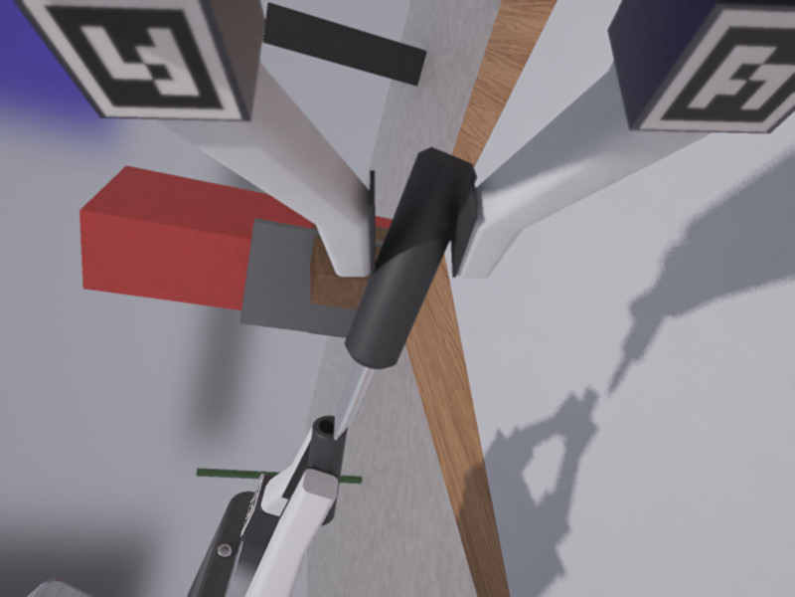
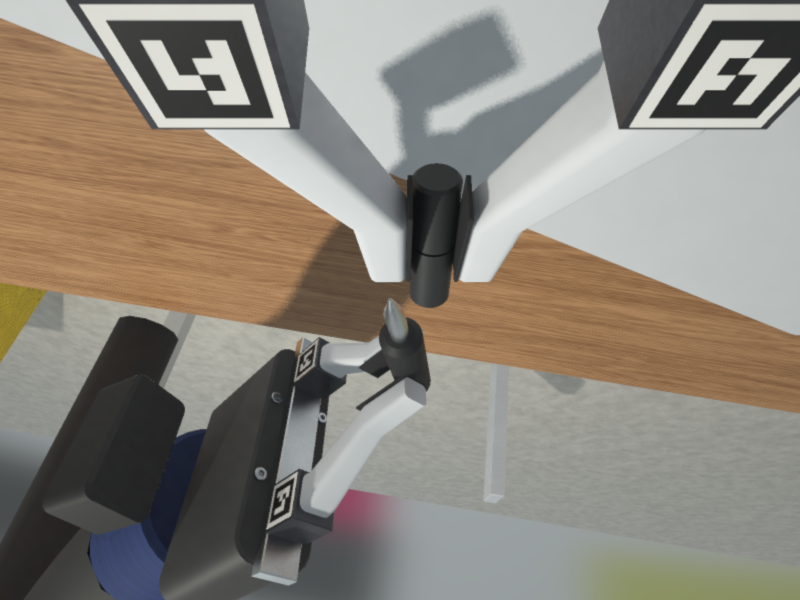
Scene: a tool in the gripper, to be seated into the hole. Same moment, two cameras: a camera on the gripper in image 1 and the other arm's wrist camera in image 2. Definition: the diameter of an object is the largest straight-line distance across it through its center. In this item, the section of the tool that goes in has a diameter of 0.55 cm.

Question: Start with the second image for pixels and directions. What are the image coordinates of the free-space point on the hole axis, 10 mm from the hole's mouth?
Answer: (427, 318)
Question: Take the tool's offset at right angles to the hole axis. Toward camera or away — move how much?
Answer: 1.4 mm toward the camera.
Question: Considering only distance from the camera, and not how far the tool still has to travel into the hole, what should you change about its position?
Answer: Move it closer to the camera
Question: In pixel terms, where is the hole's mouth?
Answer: (429, 293)
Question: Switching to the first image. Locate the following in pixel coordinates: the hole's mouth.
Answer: (330, 426)
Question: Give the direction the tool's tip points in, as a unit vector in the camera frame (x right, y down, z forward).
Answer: [-0.37, 0.88, 0.31]
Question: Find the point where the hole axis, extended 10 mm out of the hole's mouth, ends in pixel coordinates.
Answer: (334, 395)
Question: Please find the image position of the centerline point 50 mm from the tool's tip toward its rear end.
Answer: (411, 252)
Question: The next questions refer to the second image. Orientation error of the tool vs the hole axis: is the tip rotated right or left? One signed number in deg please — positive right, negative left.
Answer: -6
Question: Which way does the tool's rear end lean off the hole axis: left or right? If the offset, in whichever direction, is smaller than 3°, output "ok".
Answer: right
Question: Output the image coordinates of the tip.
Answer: (389, 299)
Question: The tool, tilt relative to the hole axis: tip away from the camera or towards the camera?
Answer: towards
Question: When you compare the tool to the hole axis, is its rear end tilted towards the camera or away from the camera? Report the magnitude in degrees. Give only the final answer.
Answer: away, 13°
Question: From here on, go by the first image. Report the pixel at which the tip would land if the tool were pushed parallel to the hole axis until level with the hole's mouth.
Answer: (333, 452)
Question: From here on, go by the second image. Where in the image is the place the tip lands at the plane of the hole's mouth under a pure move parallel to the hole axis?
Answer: (389, 287)
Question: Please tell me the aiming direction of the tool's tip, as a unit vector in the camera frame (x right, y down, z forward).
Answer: [-0.11, -0.43, -0.89]
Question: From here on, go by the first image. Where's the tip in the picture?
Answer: (335, 438)
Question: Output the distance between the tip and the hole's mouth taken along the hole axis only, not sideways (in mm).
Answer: 4.4 mm
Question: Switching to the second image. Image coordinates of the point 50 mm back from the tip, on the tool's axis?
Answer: (408, 364)
